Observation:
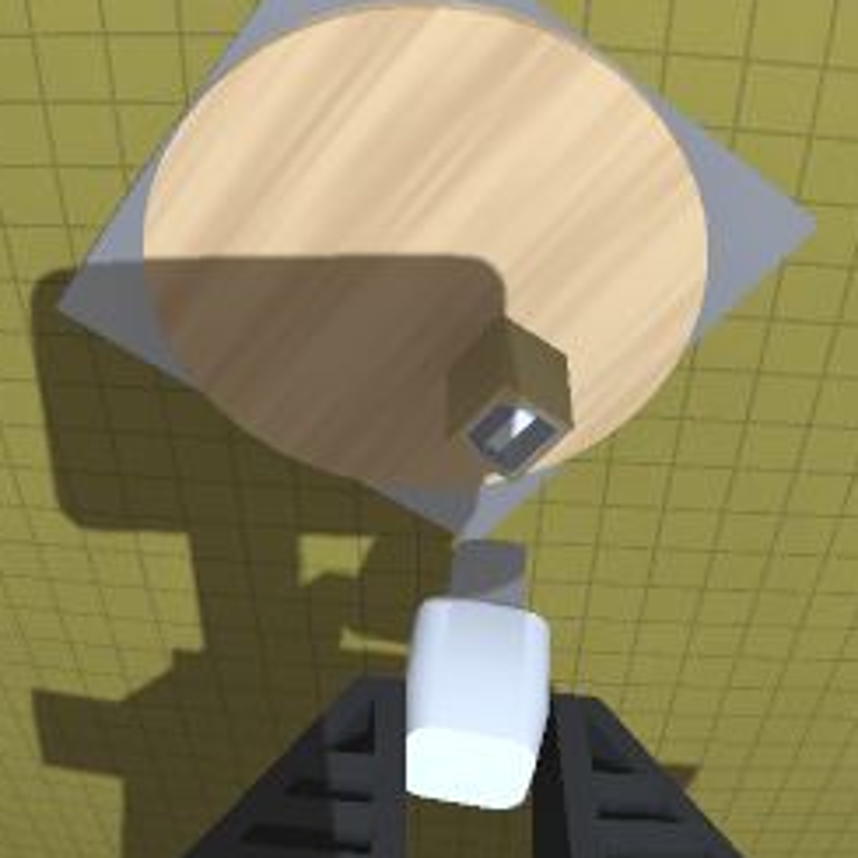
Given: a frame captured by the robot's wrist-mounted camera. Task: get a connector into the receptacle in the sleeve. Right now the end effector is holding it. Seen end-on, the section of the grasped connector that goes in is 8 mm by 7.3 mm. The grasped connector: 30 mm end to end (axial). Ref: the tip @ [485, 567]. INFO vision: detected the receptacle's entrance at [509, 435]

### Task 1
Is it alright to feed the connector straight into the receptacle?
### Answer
Not yet. Swing the connector's tail end 3 degrees right and 9 degrees farther from the camera, pivoting on its tip. Twist it 27 degrees clockwise, as seen from its tail end. Shift the connector 2.9 mm right and 2.6 mm closer to the camera. Then push it straight in.
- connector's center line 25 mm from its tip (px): [469, 731]
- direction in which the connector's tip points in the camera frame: [0.08, -0.48, 0.87]
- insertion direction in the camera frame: [0.01, -0.62, 0.79]
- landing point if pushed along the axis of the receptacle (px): [484, 453]
